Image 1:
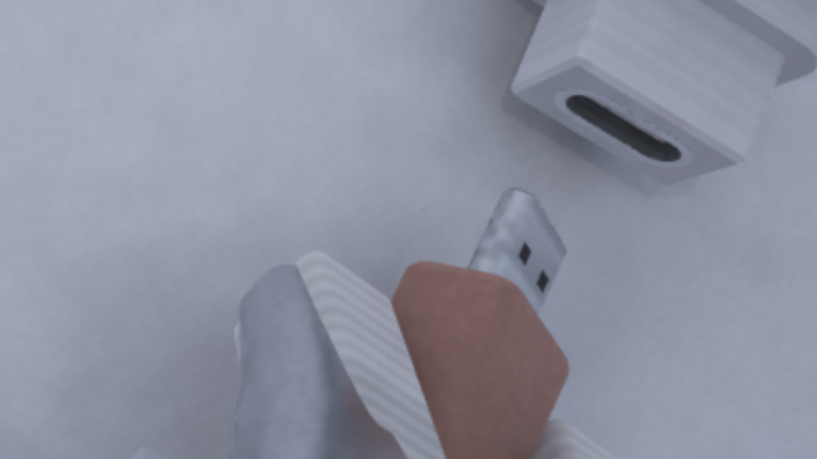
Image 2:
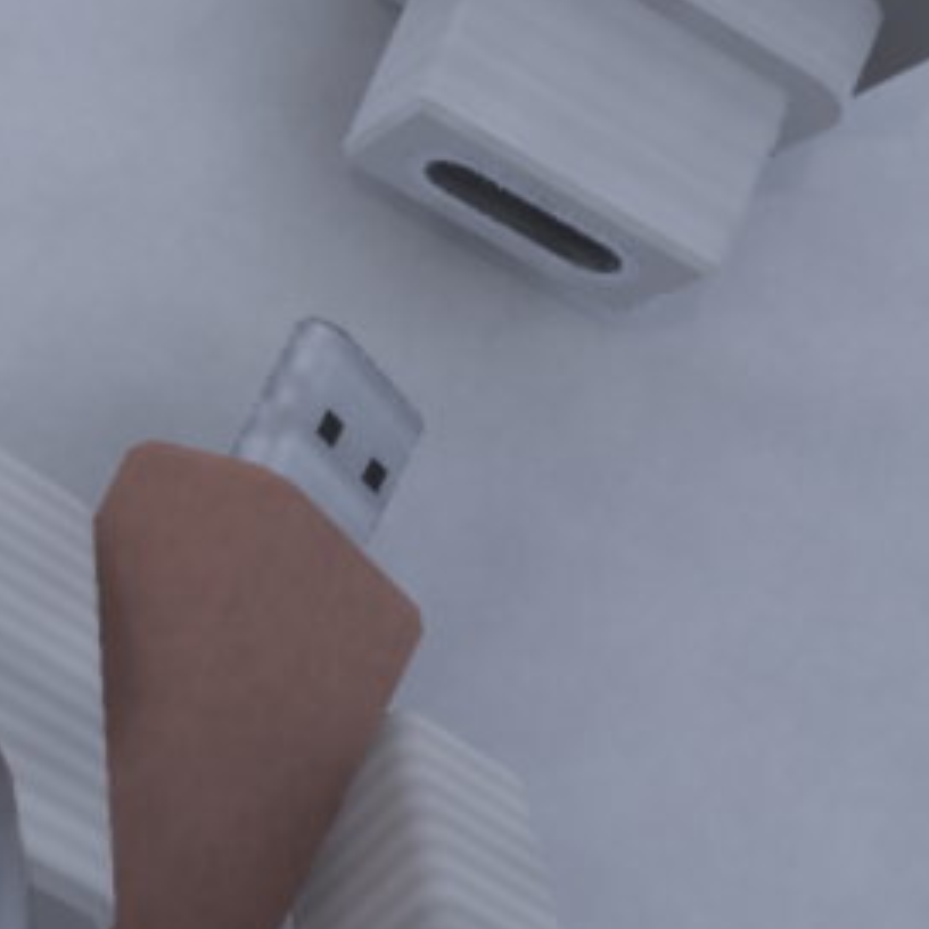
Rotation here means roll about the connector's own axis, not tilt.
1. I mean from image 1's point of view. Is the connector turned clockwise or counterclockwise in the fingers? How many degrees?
clockwise, 26°

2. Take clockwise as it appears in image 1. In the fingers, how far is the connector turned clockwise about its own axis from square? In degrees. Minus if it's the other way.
26
